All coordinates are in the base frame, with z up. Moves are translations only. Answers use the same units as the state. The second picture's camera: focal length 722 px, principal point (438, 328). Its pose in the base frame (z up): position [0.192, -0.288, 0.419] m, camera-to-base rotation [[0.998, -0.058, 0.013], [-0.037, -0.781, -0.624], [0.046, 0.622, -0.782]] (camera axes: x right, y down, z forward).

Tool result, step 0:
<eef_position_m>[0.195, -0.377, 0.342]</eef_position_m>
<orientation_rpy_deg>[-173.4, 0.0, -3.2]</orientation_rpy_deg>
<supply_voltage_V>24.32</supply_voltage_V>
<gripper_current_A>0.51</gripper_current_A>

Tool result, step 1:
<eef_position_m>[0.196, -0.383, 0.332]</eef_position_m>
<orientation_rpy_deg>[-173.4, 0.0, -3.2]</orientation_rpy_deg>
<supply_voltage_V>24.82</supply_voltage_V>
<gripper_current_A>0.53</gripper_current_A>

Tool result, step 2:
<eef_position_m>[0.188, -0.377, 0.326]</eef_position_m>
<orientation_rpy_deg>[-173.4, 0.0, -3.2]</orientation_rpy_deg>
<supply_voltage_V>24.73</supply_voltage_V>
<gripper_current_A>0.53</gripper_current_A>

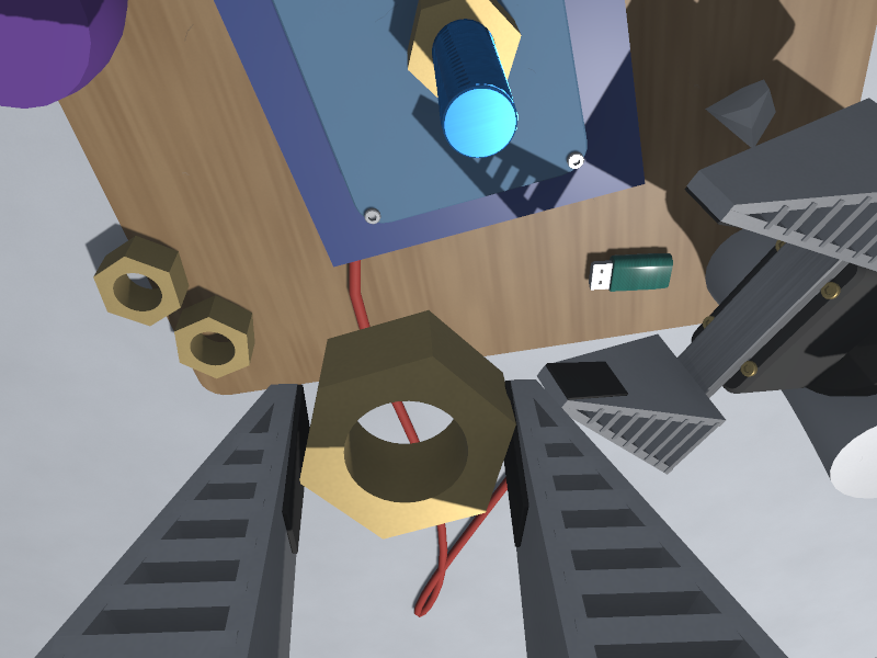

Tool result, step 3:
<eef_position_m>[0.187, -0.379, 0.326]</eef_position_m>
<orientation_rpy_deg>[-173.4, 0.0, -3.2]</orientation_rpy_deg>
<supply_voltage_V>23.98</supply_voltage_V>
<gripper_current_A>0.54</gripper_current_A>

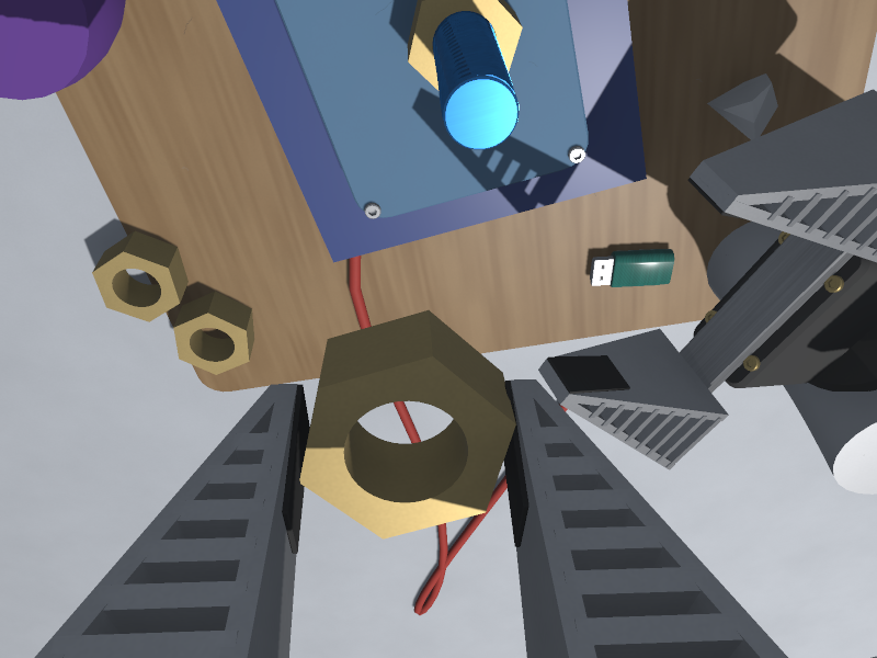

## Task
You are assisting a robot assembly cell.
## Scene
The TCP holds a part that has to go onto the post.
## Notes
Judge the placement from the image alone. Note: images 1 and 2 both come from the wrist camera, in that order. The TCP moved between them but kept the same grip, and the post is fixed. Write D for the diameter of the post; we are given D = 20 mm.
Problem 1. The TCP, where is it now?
[0.187, -0.379, 0.326]
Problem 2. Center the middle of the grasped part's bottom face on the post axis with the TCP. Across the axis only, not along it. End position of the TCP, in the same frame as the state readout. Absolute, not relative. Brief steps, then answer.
Now at [0.187, -0.379, 0.326]
Move by [0.021, 0.021, 0.000]
x: 0.187 + 0.021 = 0.208
y: -0.379 + 0.021 = -0.358
z: 0.326 + 0.000 = 0.326
=> [0.208, -0.358, 0.326]
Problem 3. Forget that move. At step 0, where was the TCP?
[0.195, -0.377, 0.342]
